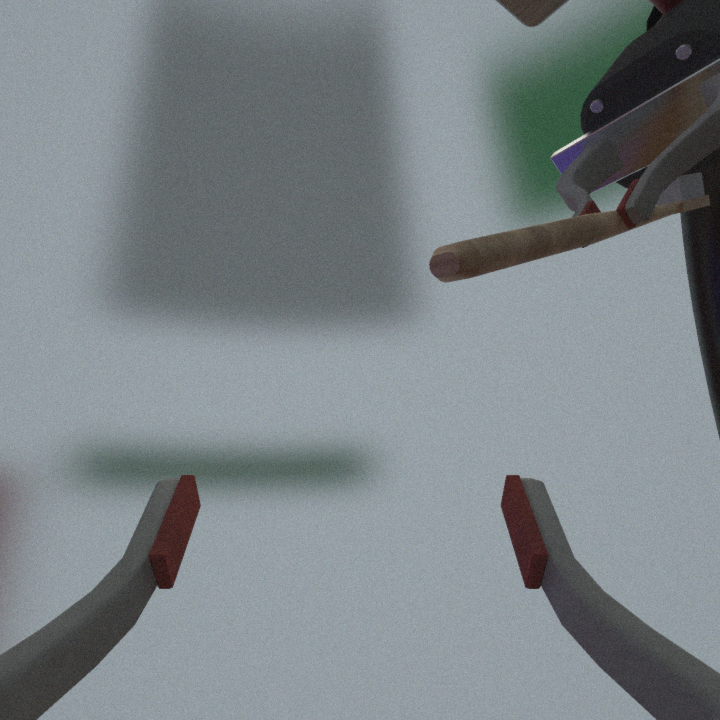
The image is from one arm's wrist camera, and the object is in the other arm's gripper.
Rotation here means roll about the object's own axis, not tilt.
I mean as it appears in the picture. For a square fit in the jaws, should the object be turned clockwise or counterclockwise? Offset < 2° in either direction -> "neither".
Counterclockwise
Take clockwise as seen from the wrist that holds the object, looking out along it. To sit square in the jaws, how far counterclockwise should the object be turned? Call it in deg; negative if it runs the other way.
-10
